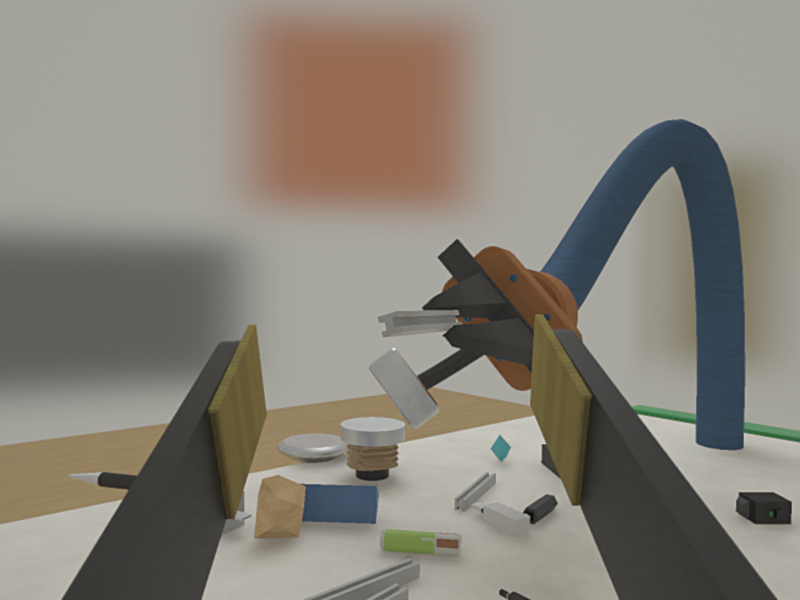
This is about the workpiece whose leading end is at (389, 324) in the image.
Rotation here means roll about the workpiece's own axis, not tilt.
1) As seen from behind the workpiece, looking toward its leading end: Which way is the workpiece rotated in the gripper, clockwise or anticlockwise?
anticlockwise
